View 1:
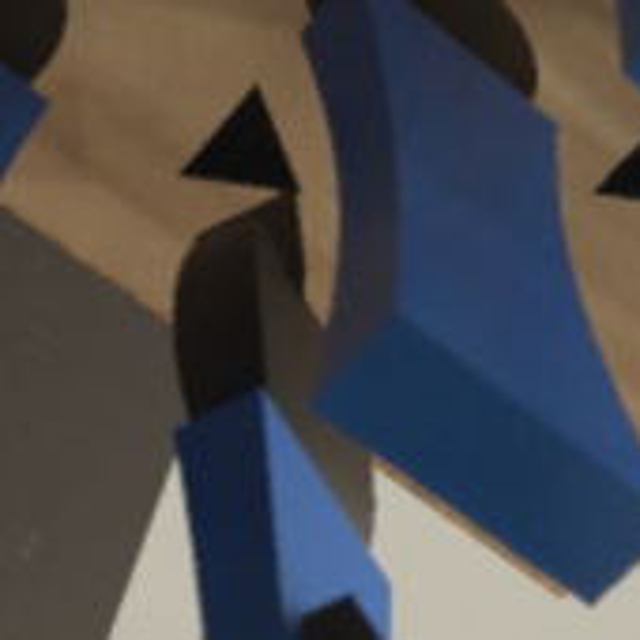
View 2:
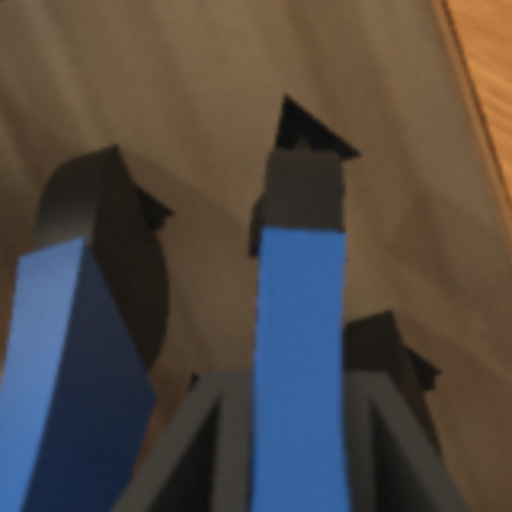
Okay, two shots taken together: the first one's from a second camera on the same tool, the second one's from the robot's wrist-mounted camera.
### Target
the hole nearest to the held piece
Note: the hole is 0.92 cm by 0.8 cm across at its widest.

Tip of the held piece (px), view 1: [260, 233]
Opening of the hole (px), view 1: [245, 151]
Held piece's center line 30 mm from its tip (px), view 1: [284, 509]
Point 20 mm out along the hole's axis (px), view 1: [241, 276]
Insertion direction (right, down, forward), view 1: [-0.01, -0.52, 0.86]
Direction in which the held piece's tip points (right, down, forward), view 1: [-0.06, -0.59, 0.81]
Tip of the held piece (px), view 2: [299, 184]
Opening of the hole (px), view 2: [304, 145]
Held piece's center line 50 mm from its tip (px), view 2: [294, 494]
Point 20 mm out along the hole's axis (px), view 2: [303, 250]
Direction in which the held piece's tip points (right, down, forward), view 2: [0.01, -0.36, 0.93]
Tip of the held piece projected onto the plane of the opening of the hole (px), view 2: [300, 128]
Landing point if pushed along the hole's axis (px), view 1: [261, 166]
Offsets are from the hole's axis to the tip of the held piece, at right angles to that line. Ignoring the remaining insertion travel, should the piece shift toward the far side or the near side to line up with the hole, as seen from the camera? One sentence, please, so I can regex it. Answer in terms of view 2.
It should shift toward the far side.
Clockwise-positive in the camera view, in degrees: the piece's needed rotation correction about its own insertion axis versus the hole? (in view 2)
-23°
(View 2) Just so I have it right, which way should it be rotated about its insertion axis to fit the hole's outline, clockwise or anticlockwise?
Anticlockwise
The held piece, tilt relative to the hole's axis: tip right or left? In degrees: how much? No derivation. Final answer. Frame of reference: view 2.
0 deg
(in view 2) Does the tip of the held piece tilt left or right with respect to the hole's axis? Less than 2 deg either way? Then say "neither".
neither
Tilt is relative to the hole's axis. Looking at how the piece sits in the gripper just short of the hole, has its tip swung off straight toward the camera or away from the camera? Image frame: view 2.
Its tip has swung 6° away from the camera.
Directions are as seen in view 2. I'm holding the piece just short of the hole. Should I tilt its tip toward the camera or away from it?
Toward the camera.
